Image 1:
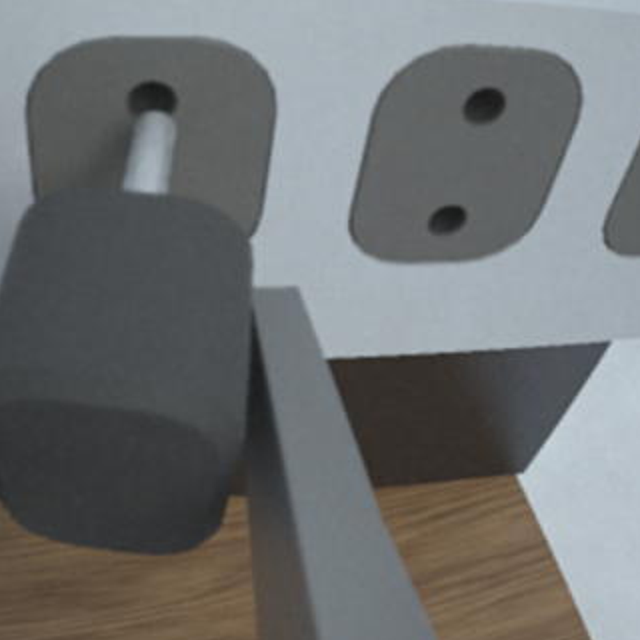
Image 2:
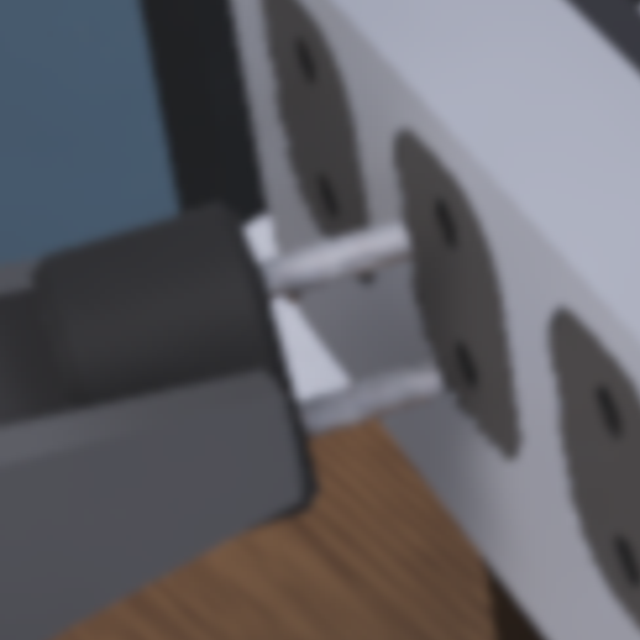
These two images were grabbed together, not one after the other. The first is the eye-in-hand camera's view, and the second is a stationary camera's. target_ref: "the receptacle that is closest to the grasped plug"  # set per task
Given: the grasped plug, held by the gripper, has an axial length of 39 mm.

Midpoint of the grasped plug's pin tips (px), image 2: (426, 307)
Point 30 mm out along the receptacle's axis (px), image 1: (162, 366)
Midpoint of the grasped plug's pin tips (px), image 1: (154, 186)
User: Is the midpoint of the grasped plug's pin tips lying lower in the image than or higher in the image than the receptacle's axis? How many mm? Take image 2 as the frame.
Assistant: Lower, 0.2 mm
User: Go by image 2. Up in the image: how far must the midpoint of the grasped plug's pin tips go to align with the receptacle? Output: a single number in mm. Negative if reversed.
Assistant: 0.2
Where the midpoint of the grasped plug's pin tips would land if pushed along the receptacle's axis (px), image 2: (457, 296)
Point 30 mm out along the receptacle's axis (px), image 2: (196, 386)
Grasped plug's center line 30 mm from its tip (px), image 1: (117, 406)
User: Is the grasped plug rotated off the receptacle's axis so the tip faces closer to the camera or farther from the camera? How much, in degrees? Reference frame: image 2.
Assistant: Closer, 9°
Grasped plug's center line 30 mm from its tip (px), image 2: (156, 391)
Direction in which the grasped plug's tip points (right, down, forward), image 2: [0.92, -0.28, 0.26]
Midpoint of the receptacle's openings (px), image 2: (456, 295)
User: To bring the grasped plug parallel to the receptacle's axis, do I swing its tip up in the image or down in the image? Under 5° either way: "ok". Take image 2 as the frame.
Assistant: ok
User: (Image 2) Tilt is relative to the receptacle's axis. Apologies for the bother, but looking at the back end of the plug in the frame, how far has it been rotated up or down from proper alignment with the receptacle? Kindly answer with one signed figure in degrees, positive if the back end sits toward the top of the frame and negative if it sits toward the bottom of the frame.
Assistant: +2°
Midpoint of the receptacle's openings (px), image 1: (150, 166)
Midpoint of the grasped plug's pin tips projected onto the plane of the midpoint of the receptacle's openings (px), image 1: (153, 166)
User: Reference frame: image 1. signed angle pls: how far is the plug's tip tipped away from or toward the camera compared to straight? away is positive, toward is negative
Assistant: -3°
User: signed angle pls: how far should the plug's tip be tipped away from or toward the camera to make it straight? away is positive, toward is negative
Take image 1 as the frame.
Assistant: +3°
